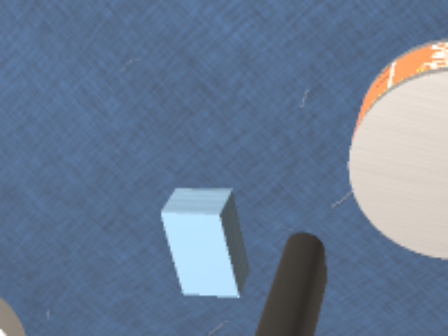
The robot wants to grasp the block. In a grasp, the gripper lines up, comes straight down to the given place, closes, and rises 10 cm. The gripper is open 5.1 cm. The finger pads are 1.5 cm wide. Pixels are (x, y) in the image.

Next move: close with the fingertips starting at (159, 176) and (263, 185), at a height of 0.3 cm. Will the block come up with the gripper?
No.
